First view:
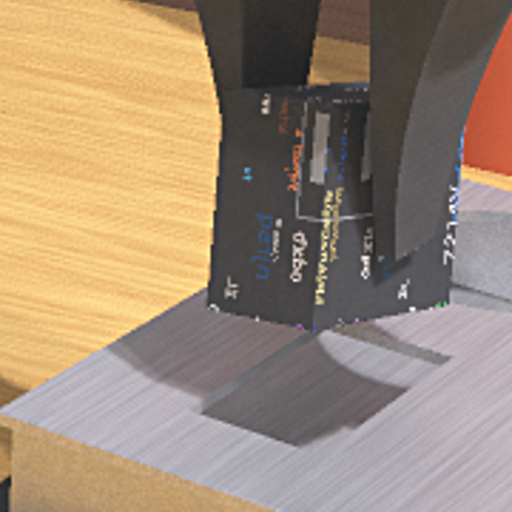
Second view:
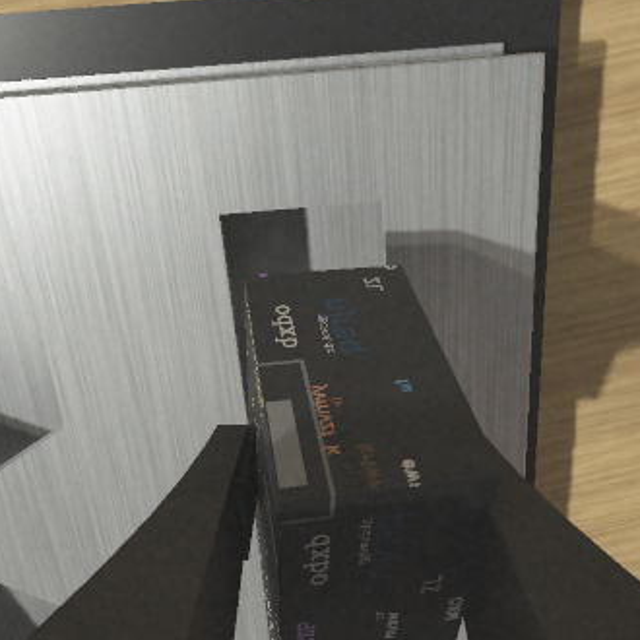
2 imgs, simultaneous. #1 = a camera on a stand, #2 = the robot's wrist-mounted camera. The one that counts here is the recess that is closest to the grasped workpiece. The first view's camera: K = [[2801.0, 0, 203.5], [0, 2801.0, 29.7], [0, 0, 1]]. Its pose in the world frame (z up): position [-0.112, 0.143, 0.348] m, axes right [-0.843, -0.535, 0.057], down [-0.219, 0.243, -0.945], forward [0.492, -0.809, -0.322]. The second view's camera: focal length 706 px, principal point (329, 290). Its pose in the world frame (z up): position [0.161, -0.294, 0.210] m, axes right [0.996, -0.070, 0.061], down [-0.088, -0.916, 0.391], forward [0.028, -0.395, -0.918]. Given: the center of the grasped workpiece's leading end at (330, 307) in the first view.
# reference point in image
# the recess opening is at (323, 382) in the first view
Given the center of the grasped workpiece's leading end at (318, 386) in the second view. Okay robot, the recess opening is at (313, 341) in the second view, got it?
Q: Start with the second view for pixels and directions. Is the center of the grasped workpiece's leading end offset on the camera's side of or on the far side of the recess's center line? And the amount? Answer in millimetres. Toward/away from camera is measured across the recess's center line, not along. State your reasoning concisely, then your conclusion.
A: The second view: leading end at (318, 386), recess at (313, 341)
The first view: leading end at (330, 307), recess at (323, 382)
Let g be the gap along the axis, d the offset away from the second view's camera, and s the offset to the right in the second view
s ≈ 0.3 mm
In the second view it looks 9.2 mm out along the axis: 0.46 g + 0.89 d = 9.2
In the first view it looks 17.0 mm out along the axis: 0.9 g + 0.38 d + 0.21 s = 17.0
Solving: g = 18.5 mm, d = 0.8 mm
Final answer: Far side, 0.8 mm
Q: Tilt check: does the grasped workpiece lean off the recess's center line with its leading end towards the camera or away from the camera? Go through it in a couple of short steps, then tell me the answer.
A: If it were straight, the grasped workpiece would be seen about 31° from end-on
It's seen about 44° from end-on
Its back end leans 44 - 31 = 13° away from the camera, so its leading end points towards the camera
Final answer: Towards
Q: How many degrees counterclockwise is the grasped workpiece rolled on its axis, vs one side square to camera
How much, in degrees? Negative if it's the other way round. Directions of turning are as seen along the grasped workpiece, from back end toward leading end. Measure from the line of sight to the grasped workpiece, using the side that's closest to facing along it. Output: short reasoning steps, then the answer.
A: Across its leading end, its midline runs from (248, 393) to (387, 380)
Square to the camera, that would run from (250, 404) to (386, 369)
So it's rolled about 12° clockwise
Final answer: -12
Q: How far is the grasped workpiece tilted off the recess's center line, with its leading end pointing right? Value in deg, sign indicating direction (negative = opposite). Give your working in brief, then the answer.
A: Leading end at (318, 386)
30 mm back along its center line: (349, 508)
If it were straight, that would be at (327, 482)
The difference has a component of 20.0 px right
At about 6.08 px/mm, that's 20.0 / 6.08 = 3.3 mm
Its back end leans asin(3.3 / 30) = 6° that way, so its leading end points left
Final answer: -6
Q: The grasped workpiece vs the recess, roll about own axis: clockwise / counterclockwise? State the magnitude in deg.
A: Clockwise, 5°
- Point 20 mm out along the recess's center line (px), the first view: (330, 302)
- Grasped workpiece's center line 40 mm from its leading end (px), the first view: (345, 131)
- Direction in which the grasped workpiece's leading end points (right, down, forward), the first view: [-0.08, 0.99, 0.08]
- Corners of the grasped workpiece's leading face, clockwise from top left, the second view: (243, 274), (400, 264), (376, 472), (251, 487)
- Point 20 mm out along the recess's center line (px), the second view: (317, 387)
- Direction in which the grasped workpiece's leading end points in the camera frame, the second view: [-0.18, -0.57, 0.80]
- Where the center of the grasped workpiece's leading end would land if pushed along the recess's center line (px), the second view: (315, 344)
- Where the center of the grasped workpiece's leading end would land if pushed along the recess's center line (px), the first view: (324, 381)
